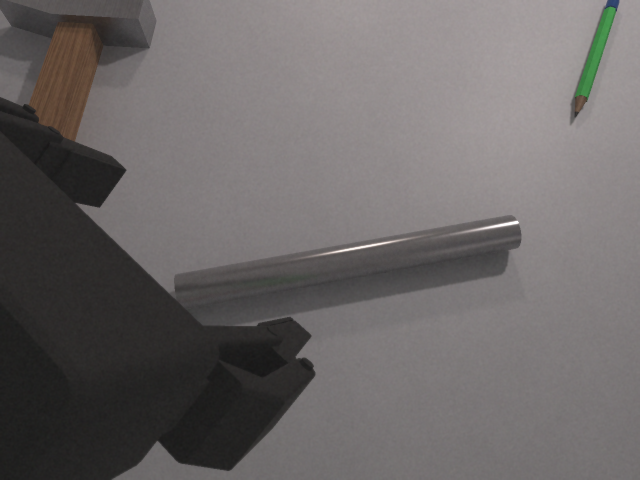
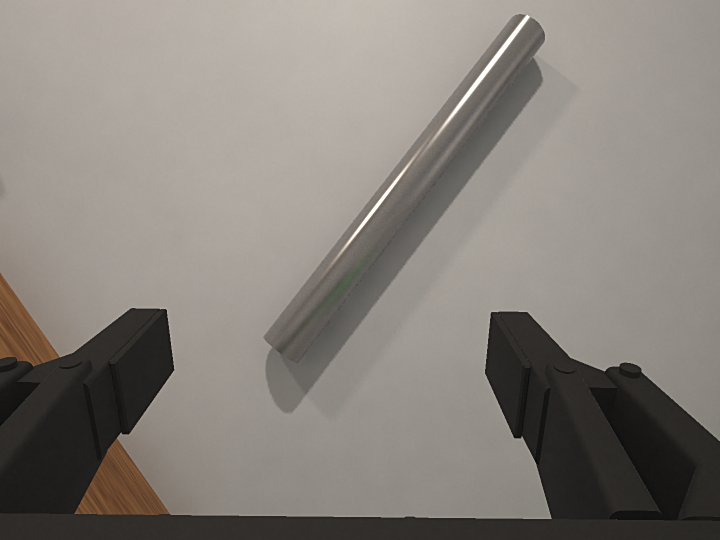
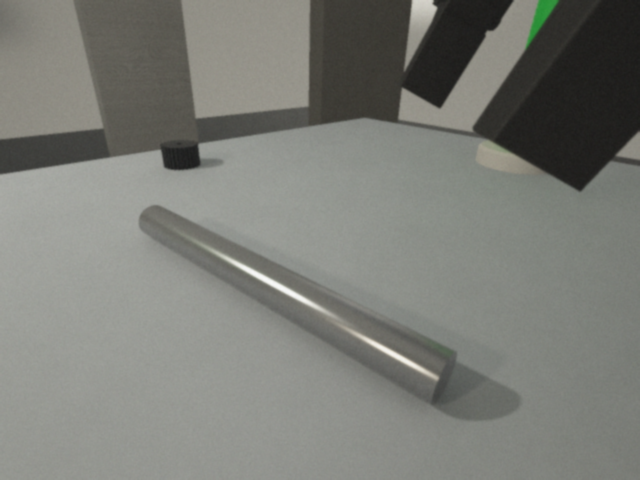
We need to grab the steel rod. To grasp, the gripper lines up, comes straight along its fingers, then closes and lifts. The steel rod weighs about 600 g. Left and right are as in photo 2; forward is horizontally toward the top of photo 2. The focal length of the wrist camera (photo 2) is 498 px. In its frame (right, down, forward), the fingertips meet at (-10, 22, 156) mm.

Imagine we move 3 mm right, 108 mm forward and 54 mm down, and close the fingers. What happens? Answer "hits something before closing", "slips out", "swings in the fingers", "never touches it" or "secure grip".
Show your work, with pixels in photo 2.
Open fingertips: (233, 91) and (455, 92)
Their height above the table: 46 mm
Way in: clear.
Between the pads: nothing. They close 24 mm short of it.
Answer: never touches it

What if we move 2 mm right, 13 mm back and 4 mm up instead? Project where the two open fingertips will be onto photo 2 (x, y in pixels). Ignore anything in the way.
(172, 384) and (499, 387)

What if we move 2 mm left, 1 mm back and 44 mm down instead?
(208, 339) and (456, 341)

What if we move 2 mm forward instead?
(171, 332) and (487, 335)

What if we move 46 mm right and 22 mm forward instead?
(319, 271) and (631, 273)

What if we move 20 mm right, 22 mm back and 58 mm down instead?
(269, 388) and (502, 390)

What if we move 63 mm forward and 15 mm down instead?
(194, 160) and (472, 162)

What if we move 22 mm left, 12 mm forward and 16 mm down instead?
(125, 304) and (411, 307)
